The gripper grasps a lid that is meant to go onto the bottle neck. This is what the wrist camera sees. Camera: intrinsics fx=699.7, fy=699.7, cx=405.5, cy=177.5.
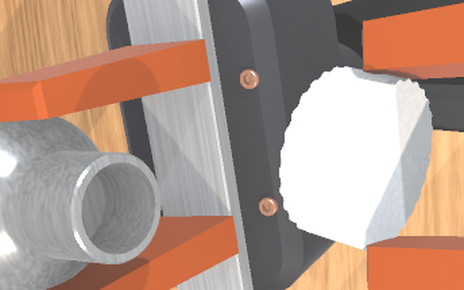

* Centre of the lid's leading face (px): (331, 150)
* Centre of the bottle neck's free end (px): (120, 208)
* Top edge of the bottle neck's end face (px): (123, 154)
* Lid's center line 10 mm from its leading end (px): (386, 164)
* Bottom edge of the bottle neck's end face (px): (118, 262)
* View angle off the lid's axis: 58.6°
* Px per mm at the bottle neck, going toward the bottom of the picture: 5.3
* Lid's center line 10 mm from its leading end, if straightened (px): (388, 151)
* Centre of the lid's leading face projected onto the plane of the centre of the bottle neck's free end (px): (118, 147)
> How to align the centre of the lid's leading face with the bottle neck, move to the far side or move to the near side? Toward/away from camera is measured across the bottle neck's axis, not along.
Far side
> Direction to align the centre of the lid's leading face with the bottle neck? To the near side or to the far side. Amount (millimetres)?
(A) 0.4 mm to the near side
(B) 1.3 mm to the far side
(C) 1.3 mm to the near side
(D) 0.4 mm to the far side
B
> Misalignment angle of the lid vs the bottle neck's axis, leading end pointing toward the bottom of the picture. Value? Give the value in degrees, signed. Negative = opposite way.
-11.7
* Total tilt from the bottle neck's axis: 11.7°
